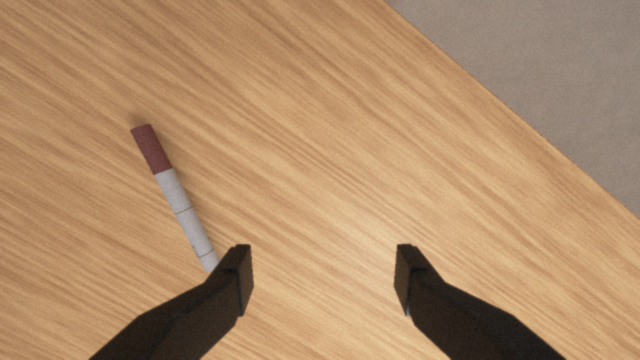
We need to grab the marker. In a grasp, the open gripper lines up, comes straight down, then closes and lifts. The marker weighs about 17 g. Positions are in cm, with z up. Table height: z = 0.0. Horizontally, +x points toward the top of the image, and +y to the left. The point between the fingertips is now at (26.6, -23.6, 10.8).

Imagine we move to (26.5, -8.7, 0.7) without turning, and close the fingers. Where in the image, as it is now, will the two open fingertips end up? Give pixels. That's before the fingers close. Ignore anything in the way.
(115, 201) and (199, 201)

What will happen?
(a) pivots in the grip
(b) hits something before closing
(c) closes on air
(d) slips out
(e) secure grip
e

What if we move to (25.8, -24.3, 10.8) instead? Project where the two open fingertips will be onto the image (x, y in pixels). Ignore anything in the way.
(267, 279) and (407, 279)

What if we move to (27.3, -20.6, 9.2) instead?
(208, 240) and (338, 240)

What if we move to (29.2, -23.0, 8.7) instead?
(248, 206) and (378, 206)

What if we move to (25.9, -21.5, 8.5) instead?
(229, 255) and (350, 255)

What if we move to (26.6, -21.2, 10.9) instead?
(207, 266) and (350, 266)

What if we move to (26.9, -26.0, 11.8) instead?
(295, 272) and (449, 272)

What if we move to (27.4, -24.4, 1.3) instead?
(287, 194) and (375, 194)
